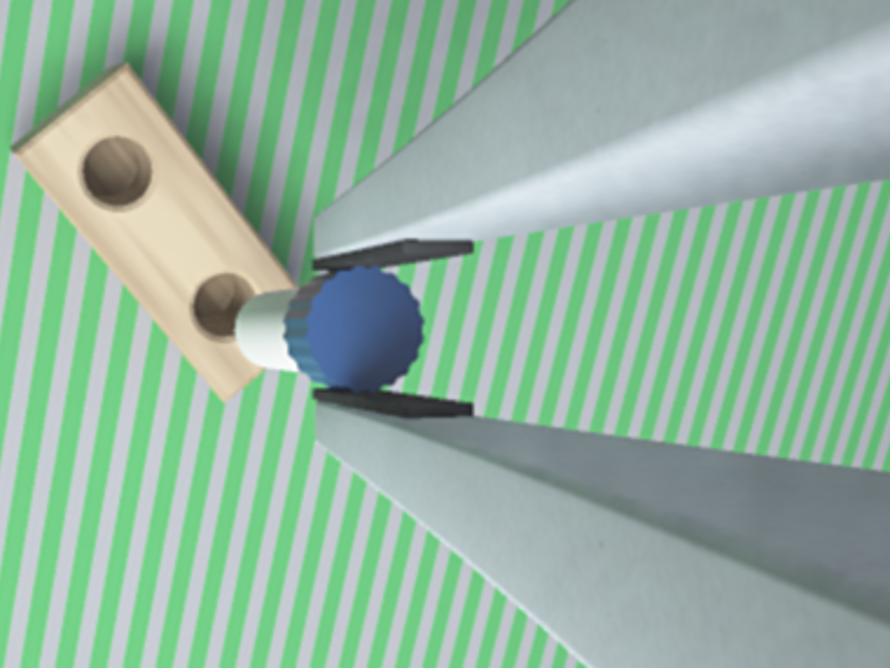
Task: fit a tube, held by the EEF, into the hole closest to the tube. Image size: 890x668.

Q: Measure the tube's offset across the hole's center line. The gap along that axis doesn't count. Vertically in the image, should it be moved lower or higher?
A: Lower
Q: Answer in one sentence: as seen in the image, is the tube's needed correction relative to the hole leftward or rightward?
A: Its needed correction is rightward.
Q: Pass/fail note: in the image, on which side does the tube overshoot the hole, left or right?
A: Left
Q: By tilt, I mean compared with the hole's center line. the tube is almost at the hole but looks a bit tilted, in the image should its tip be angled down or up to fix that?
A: its tip should be angled up.
